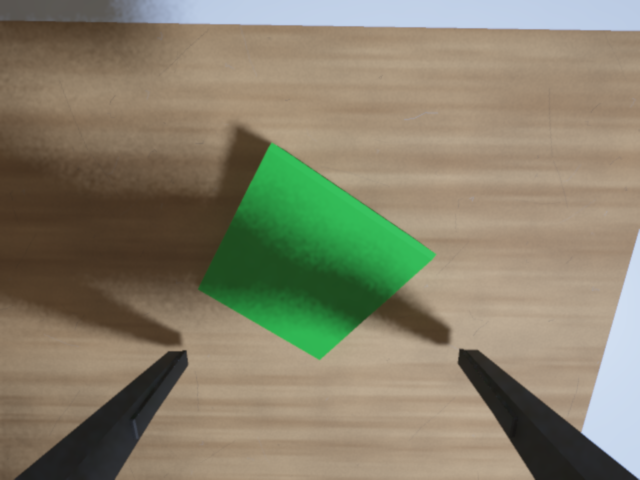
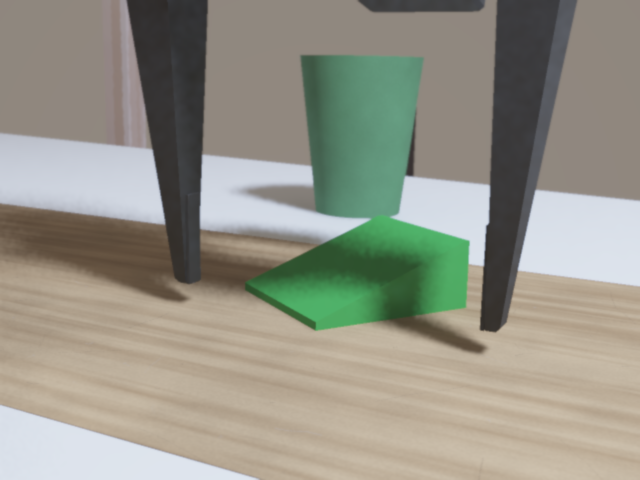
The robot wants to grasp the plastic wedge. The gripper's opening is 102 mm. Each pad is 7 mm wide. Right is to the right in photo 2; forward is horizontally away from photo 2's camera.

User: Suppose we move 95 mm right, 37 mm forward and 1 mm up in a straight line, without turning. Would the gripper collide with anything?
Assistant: Yes.
